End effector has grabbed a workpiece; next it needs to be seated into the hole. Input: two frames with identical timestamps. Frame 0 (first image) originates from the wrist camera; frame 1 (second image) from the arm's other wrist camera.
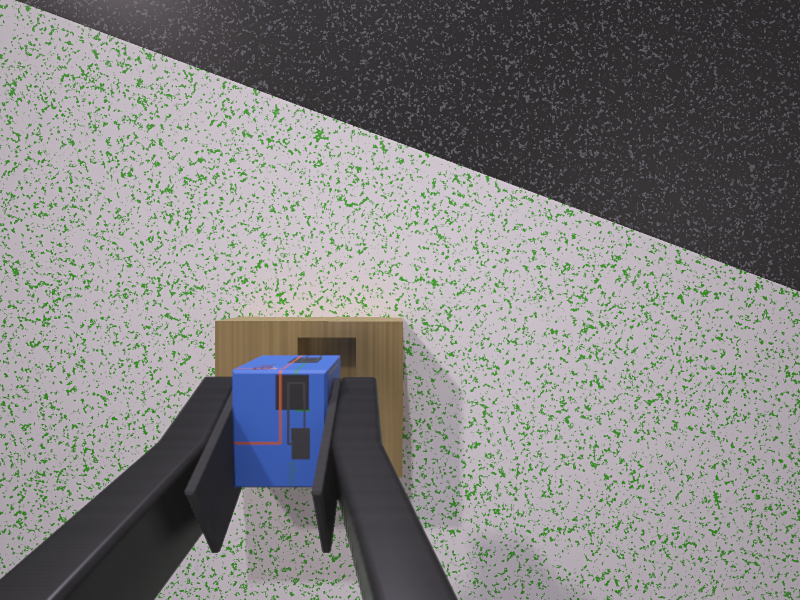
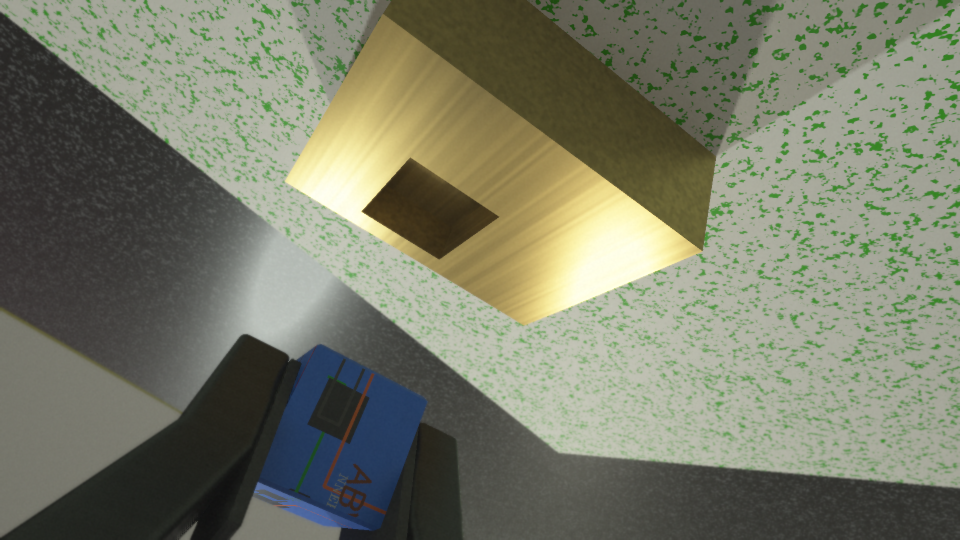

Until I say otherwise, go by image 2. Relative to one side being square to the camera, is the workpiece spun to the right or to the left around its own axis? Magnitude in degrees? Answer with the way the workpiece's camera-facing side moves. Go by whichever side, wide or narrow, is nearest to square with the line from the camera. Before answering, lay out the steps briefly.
Across its leading end, its midline runs from [300, 359] to [395, 406]
Square to the camera, that would run from [297, 362] to [398, 404]
So it's rolled about 14° to the right
Answer: right, 14°
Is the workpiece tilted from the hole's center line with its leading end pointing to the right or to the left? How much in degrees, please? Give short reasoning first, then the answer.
Leading end at [348, 383]
20 mm back along its center line: [298, 494]
If it were straight, that would be at [298, 494]
The difference has a component of 0.0 px to the right
At about 6.2 px/mm, that's 0.0 / 6.2 = 0.0 mm
Its back end leans asin(0.0 / 20) = 0° that way
Answer: 0°
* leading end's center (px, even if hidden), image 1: [302, 402]
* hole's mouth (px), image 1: [326, 373]
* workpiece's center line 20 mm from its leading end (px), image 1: [281, 427]
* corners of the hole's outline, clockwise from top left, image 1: [297, 337], [356, 337], [356, 409], [297, 409]
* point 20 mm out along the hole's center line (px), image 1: [316, 386]
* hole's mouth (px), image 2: [426, 214]
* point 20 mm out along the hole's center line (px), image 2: [390, 291]
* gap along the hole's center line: 39.9 mm
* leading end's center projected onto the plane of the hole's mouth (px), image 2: [426, 214]
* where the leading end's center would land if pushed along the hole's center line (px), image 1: [326, 373]
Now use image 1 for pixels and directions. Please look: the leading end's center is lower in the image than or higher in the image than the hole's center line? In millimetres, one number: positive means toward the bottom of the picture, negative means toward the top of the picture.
-0.1
